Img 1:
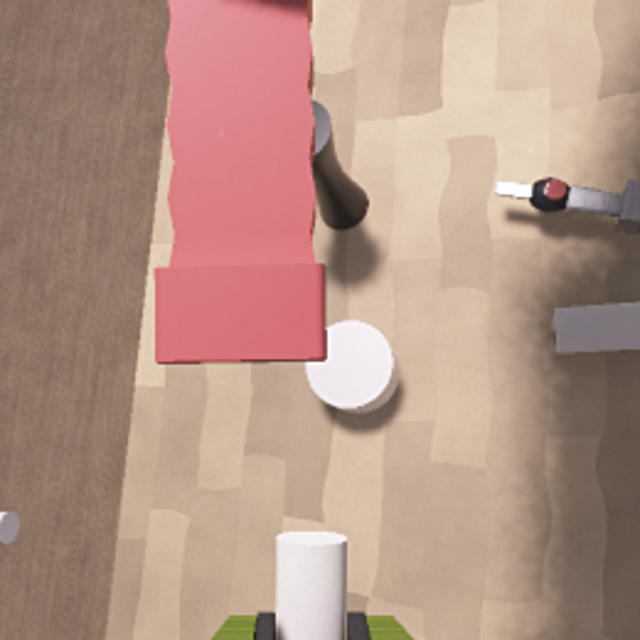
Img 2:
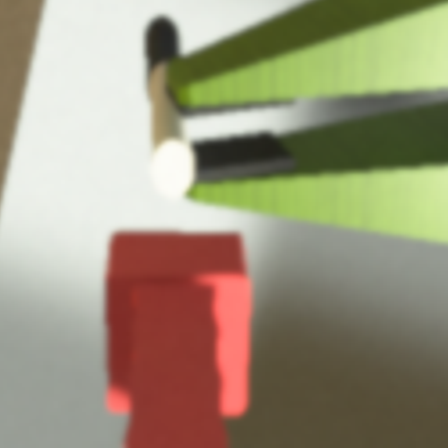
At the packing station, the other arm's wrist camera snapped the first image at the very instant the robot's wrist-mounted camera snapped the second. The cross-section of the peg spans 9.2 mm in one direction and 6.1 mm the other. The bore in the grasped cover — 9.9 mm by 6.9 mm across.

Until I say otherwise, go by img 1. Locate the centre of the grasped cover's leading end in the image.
(248, 362)

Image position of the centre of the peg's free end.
(311, 537)

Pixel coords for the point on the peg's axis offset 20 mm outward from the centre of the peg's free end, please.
(313, 384)

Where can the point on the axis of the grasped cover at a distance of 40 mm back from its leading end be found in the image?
(243, 61)

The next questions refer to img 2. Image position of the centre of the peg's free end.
(172, 169)

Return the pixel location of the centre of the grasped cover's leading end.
(175, 296)

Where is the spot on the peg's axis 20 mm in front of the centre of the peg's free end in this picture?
(177, 230)

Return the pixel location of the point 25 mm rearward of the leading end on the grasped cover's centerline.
(175, 418)

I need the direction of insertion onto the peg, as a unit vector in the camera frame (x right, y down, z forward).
[0.03, -0.41, 0.91]

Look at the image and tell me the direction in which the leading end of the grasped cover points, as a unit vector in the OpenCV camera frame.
[0.06, -0.44, 0.90]

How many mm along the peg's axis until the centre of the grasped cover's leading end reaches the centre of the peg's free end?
23 mm

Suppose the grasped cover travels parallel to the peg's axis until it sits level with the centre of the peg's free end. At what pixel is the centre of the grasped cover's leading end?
(170, 219)

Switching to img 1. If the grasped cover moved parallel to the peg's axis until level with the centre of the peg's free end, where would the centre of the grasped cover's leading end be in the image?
(246, 535)

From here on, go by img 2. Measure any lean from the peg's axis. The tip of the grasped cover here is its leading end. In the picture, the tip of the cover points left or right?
right

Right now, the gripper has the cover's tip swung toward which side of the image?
Right

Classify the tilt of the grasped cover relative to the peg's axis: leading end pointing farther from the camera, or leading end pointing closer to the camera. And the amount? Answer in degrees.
Closer, 1°

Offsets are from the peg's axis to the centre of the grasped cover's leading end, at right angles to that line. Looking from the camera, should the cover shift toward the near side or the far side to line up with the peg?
Near side

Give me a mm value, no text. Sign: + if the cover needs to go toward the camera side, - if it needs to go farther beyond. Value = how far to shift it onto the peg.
9

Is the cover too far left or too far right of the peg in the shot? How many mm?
Left, 1 mm

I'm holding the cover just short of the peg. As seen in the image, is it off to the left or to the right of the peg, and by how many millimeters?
To the left, 1 mm

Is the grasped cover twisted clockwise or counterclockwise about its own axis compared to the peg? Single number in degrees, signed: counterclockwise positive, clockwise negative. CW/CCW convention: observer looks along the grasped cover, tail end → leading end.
0
